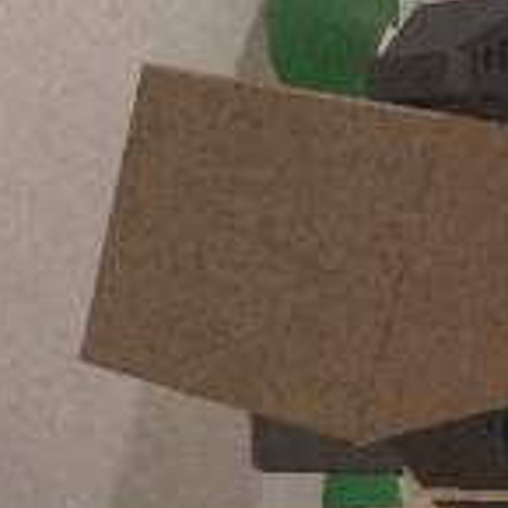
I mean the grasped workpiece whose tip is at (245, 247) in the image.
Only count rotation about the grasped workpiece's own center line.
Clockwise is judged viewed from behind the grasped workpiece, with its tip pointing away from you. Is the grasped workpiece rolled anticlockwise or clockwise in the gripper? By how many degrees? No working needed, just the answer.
anticlockwise, 16°
